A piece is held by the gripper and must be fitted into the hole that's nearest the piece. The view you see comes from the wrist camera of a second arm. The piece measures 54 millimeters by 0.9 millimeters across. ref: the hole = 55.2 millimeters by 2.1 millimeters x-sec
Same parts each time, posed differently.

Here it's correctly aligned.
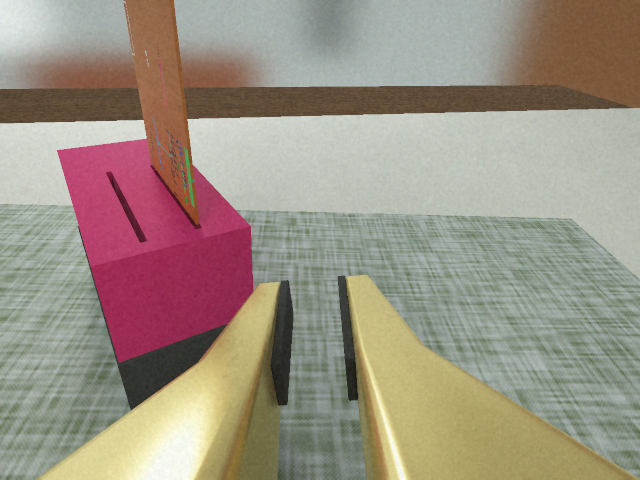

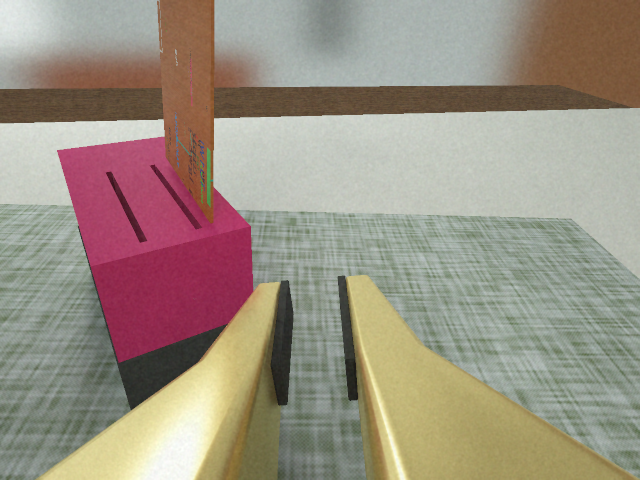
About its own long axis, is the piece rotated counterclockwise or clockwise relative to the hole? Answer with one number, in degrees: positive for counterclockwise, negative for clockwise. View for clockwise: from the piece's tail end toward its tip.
-2
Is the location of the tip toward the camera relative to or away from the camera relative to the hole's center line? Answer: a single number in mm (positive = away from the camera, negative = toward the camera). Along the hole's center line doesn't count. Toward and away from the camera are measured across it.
1.4
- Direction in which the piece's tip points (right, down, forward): [-0.13, 0.85, 0.52]

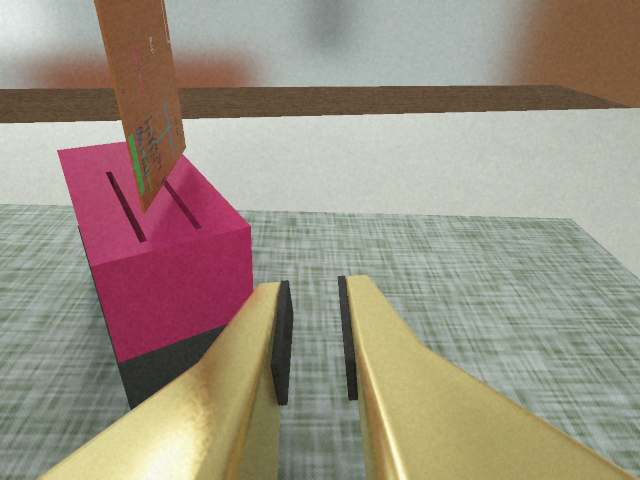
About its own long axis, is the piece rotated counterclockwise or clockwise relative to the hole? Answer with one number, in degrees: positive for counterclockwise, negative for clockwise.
-30
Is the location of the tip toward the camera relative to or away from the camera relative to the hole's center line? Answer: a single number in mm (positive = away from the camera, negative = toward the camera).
5.2
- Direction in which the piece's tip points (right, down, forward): [-0.02, 0.84, 0.54]
